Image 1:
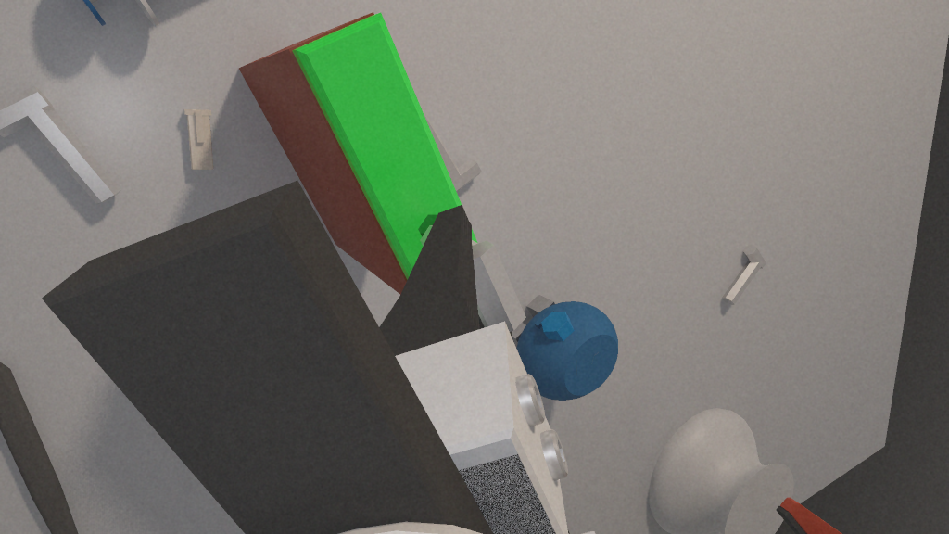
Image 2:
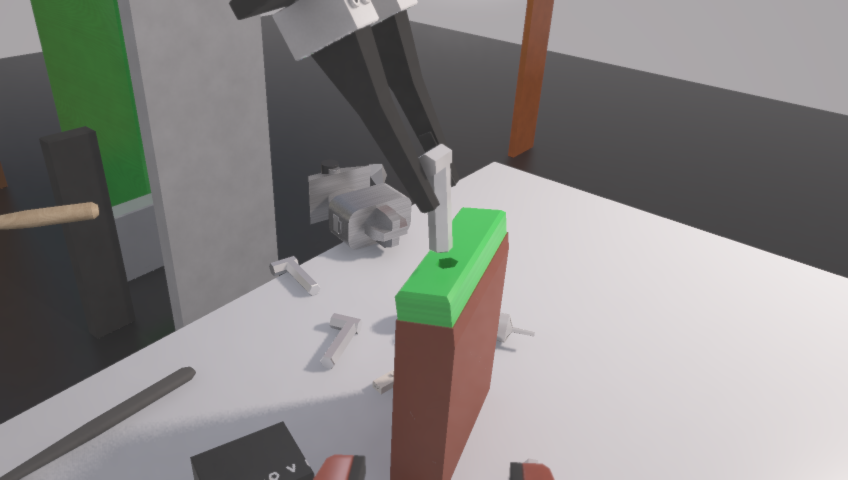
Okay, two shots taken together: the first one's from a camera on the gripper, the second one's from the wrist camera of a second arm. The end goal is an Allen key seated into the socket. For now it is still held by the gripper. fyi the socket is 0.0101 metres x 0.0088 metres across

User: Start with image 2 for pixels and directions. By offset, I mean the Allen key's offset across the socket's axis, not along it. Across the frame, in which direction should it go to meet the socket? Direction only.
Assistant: right

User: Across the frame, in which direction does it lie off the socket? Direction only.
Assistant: left

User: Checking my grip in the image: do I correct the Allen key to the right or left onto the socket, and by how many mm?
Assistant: Right, 1.9 mm

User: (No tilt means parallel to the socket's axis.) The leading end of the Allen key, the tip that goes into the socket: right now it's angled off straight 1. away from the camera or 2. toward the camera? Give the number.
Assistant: 2

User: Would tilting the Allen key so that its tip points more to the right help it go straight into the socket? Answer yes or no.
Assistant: yes

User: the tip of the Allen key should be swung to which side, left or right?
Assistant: right
